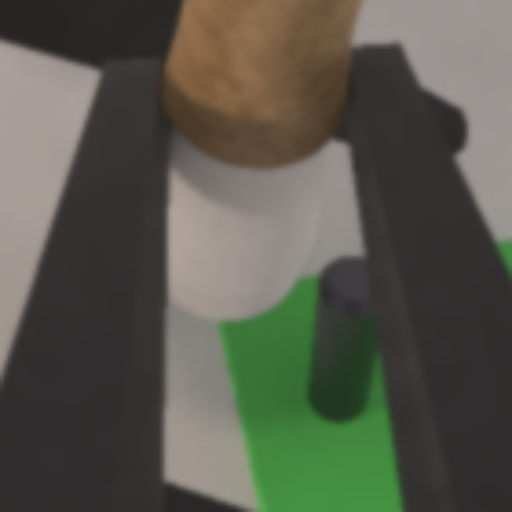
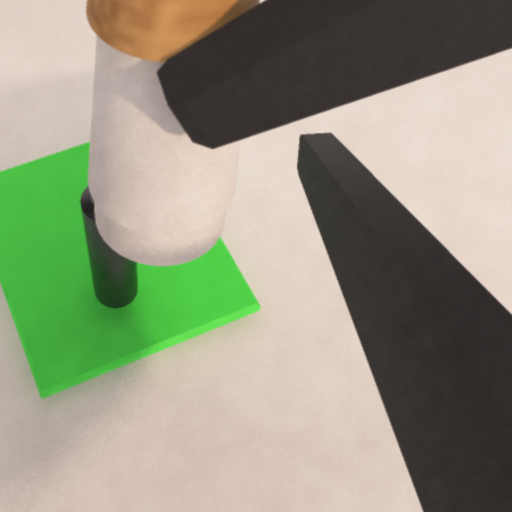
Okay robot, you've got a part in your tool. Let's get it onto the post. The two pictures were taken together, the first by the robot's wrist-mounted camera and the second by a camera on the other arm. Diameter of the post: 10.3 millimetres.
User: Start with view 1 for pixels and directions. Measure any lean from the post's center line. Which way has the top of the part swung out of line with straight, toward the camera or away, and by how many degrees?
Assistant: Toward the camera, 2.7°
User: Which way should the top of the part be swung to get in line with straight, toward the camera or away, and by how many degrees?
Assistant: Away from the camera, 2.7°
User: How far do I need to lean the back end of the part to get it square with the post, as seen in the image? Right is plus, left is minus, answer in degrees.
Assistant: -6.2°
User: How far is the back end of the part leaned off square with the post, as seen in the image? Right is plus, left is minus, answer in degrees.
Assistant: 6.2°
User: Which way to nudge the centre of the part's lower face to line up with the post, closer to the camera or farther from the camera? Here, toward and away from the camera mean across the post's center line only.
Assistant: Farther
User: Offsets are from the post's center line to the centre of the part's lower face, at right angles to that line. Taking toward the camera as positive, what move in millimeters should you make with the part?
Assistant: -7 mm
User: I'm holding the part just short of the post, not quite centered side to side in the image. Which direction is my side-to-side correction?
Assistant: Rightward.
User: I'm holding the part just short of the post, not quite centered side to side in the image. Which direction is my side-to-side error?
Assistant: Leftward.
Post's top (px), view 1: (353, 279)
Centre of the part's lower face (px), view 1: (223, 250)
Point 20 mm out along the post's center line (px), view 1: (364, 201)
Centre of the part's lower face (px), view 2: (159, 214)
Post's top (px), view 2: (106, 194)
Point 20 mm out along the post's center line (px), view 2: (99, 123)
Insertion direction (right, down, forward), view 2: [0.02, 0.54, 0.84]
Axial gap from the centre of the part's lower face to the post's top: 18 mm
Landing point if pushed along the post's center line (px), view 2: (159, 272)
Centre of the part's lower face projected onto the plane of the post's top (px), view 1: (225, 318)
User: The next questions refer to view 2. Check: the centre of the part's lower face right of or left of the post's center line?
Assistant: Right
